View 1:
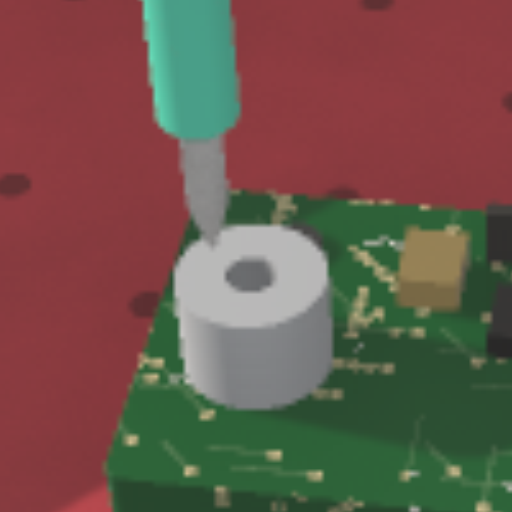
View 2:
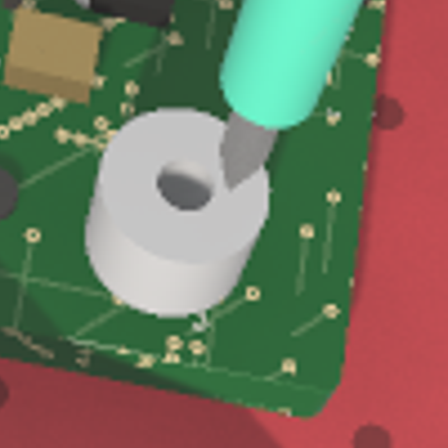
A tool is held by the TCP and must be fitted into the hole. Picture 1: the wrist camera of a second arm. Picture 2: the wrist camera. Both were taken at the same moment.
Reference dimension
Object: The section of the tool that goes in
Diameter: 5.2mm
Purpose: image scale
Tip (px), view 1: (212, 247)
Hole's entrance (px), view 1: (251, 274)
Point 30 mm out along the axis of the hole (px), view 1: (233, 91)
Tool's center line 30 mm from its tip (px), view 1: (192, 57)
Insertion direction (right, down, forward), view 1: [0.02, 0.71, 0.70]
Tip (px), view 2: (229, 186)
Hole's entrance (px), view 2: (185, 185)
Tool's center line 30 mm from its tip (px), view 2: (288, 36)
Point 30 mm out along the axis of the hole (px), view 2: (234, 41)
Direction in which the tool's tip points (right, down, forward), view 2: [-0.26, 0.29, 0.92]
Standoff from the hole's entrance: 7.9 mm
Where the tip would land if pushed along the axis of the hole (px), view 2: (216, 219)
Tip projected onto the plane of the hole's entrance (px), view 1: (217, 293)
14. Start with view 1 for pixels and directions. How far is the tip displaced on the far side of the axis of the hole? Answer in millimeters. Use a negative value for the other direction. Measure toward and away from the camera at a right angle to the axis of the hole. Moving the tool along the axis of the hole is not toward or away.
-3.1
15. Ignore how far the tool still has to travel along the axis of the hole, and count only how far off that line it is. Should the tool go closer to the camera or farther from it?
Farther
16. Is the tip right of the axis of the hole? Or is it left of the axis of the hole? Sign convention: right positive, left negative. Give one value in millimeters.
-4.6
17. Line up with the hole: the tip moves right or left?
Right
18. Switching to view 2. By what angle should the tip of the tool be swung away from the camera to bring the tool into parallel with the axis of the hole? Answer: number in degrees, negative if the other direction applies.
0
